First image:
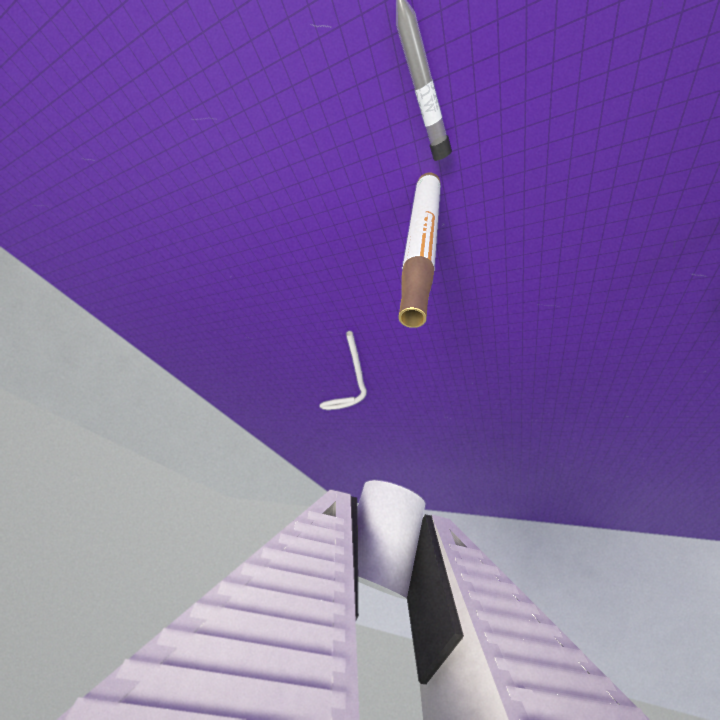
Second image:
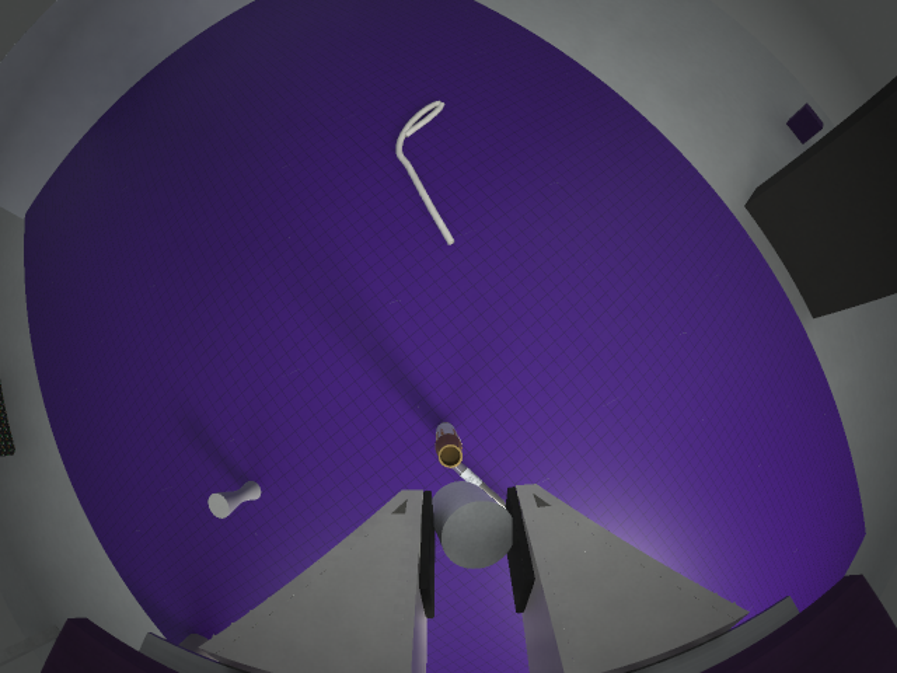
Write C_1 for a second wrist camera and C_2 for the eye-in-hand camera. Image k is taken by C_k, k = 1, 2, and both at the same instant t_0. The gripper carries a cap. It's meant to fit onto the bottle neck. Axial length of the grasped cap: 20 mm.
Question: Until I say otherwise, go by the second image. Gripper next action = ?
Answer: Tilt the cap's back end 8° left, pivoting on its leading end. Shift the cap 3.2 mm toward the top of the picture. Then push it straight on.
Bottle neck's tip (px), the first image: [412, 318]
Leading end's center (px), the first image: [394, 493]
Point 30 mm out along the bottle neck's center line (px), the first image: [404, 381]
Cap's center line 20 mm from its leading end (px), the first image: [371, 583]
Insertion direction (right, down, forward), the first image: [0.18, -0.78, 0.59]
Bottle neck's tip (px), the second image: [450, 456]
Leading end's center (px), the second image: [459, 509]
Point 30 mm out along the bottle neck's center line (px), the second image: [453, 469]
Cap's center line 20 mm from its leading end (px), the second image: [479, 535]
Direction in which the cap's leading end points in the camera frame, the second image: [-0.17, 0.18, 0.97]
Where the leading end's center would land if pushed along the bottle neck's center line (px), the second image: [451, 463]
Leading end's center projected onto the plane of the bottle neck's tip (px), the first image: [415, 312]
